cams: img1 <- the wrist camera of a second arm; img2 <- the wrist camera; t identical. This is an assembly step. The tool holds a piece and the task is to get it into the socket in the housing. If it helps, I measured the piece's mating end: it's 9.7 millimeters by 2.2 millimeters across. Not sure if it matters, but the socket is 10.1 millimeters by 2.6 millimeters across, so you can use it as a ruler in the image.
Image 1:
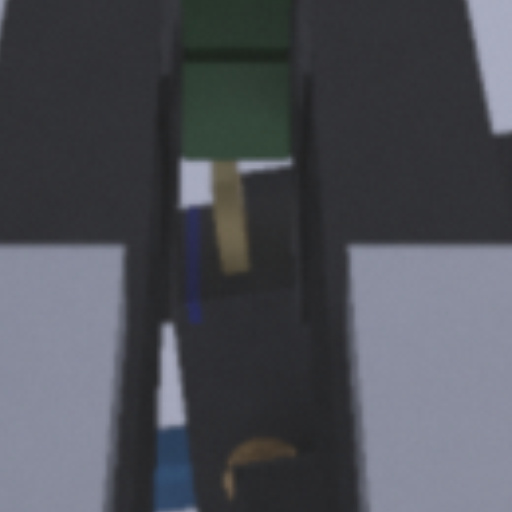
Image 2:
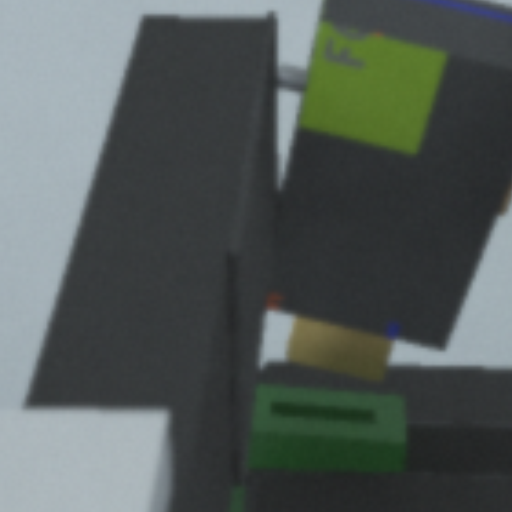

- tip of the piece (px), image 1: x=222, y=158
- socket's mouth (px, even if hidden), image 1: x=236, y=108
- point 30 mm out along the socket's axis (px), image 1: x=236, y=397
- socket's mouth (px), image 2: x=322, y=412
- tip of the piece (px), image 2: x=334, y=364
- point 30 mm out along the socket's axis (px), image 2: x=354, y=122
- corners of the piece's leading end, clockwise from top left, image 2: x=288, y=346, x=380, y=368, x=379, y=381, x=286, y=359
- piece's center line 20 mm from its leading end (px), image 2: x=386, y=191
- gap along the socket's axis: 5 mm
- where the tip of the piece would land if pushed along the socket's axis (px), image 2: x=329, y=406
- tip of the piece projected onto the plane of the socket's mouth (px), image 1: x=221, y=112
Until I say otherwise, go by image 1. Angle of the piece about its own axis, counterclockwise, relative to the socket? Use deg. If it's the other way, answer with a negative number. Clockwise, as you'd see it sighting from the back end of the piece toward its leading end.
-2
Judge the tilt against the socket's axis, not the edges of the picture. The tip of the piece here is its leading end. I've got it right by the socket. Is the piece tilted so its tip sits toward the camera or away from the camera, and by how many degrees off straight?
Tip away from the camera, 9°
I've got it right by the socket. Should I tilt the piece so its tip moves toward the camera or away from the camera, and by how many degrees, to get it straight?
Tip toward the camera, 9°
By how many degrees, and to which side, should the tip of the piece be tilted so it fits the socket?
8° to the right
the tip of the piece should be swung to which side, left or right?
right
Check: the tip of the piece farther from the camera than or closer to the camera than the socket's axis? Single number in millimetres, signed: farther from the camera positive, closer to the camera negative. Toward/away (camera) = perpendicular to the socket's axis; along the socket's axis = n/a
-1
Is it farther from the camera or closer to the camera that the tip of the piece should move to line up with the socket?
farther
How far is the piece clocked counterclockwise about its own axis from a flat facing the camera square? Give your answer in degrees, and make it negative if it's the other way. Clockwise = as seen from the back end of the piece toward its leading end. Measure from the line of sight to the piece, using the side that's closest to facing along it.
3
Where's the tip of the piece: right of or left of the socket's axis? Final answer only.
left
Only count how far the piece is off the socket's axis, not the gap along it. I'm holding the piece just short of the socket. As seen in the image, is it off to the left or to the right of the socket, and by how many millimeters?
To the left, 1 mm
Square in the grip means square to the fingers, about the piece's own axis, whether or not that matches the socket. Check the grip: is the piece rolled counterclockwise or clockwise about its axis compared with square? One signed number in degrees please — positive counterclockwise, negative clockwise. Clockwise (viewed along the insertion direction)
-1
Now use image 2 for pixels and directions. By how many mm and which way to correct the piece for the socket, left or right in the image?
1 mm left
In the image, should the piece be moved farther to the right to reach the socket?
No
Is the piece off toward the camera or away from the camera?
away from the camera
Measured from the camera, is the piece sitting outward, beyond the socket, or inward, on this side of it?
Outward
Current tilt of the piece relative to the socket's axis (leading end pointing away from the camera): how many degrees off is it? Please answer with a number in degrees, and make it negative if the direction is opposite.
8
